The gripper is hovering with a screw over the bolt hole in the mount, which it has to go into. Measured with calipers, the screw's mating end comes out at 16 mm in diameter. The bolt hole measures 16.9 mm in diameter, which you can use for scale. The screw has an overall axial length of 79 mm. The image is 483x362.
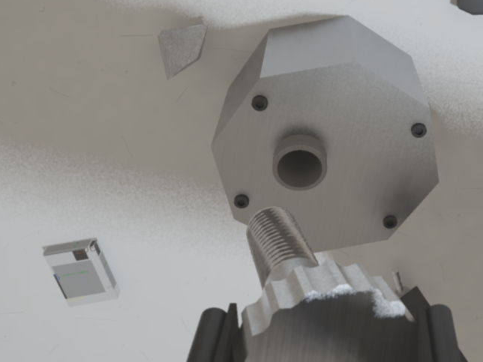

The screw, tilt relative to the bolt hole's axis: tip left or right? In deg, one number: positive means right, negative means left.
-11
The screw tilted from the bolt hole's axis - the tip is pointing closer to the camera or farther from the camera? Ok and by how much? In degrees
19° farther
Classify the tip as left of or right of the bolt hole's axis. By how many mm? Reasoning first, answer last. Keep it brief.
Tip at [271, 228], bolt hole at [299, 169]
Gap along the axis ≈ 38.6 mm
Pushed straight in, it lands at [278, 160]
Its miss has a component of 21.8 px left
Scale that way ≈ 2.7 px/mm
Offset = 21.8 / 2.7 = 8.1 mm
=> 8.1 mm left
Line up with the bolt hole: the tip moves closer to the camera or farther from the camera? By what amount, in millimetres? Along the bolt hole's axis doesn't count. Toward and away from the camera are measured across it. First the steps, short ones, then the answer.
Tip at [271, 228], bolt hole at [299, 169]
Gap along the axis ≈ 38.6 mm
Pushed straight in, it lands at [278, 160]
Its miss has a component of 7.1 px closer to the camera
Scale that way ≈ 2.24 px/mm
Offset = 7.1 / 2.24 = 3.2 mm
=> 3.2 mm farther
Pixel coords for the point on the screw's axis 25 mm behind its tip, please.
[285, 262]
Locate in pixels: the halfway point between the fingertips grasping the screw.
[328, 340]
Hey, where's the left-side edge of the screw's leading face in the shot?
[247, 229]
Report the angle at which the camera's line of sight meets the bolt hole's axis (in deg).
34
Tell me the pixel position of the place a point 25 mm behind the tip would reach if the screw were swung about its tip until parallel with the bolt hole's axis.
[264, 288]
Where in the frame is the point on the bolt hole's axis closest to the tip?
[296, 237]
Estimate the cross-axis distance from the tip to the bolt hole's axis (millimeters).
8.7
